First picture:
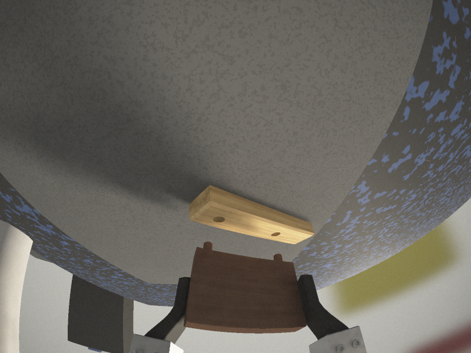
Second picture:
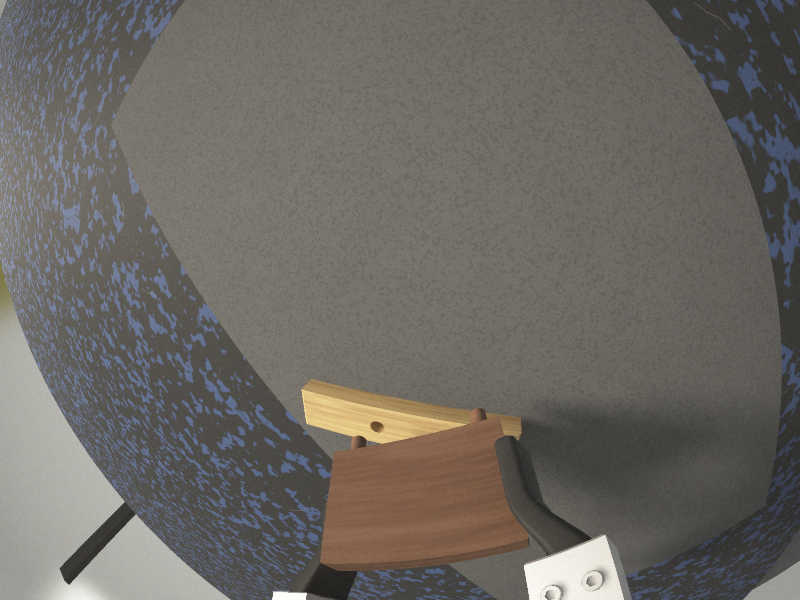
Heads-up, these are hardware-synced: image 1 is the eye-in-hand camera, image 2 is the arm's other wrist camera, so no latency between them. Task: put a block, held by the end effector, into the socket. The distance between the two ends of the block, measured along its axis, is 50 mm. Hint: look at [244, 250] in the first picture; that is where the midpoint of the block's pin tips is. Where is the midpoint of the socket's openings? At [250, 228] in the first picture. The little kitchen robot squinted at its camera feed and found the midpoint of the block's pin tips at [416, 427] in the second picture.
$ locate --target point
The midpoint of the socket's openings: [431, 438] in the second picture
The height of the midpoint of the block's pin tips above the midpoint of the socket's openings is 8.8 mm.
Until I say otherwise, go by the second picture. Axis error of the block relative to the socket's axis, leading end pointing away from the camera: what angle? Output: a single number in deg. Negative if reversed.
-8.9

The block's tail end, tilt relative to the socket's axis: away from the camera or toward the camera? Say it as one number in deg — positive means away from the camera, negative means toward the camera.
8.9

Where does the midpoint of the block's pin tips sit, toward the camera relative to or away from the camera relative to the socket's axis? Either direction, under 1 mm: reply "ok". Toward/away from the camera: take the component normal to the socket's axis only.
Toward

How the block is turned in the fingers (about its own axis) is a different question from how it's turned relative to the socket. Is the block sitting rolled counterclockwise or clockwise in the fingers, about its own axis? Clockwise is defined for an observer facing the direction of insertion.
Clockwise

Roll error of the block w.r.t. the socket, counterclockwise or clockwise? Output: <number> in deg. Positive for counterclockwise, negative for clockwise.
20.9

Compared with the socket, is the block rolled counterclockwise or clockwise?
Counterclockwise

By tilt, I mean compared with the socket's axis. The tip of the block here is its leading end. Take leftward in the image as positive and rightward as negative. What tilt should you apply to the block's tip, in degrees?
-16.9°

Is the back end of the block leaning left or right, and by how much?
Right, 16.9°
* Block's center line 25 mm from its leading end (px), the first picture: [246, 286]
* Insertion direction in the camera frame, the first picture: [-0.10, -0.77, 0.63]
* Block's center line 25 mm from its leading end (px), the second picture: [419, 488]
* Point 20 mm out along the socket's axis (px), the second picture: [420, 474]
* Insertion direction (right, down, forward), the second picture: [0.27, -0.35, 0.90]
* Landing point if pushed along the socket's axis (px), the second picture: [421, 412]
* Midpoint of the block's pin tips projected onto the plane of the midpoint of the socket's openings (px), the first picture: [242, 237]

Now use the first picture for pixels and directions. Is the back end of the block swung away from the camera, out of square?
No

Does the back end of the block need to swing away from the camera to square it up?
Yes
